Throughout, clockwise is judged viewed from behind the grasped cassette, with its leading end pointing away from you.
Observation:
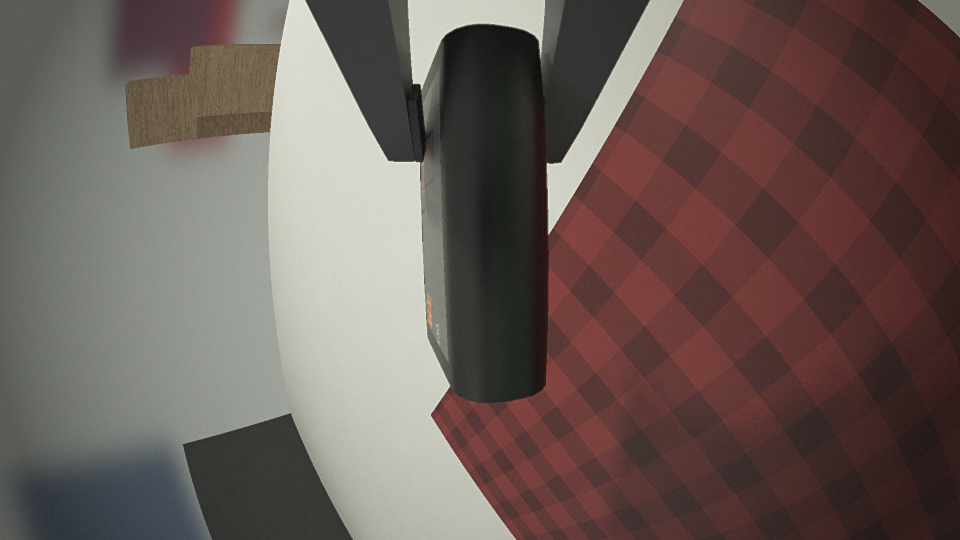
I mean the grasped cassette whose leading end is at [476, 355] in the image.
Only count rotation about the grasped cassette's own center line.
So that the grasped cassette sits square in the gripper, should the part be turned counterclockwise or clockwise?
Clockwise
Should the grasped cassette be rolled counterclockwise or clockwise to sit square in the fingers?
Clockwise
